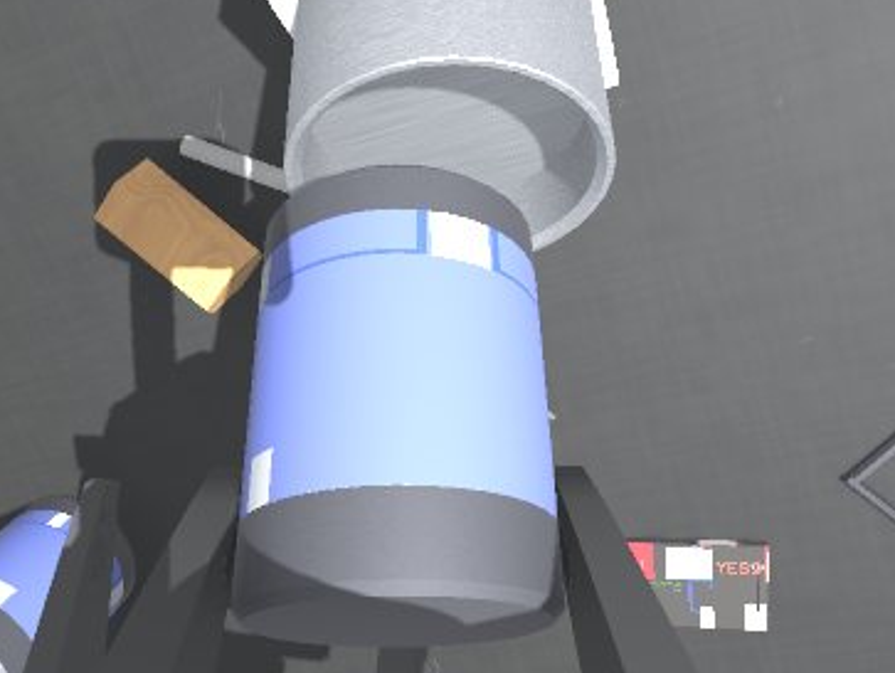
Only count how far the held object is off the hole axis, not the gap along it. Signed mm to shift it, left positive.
-11.6 mm

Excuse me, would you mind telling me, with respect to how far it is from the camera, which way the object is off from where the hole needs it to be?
Too far from the camera
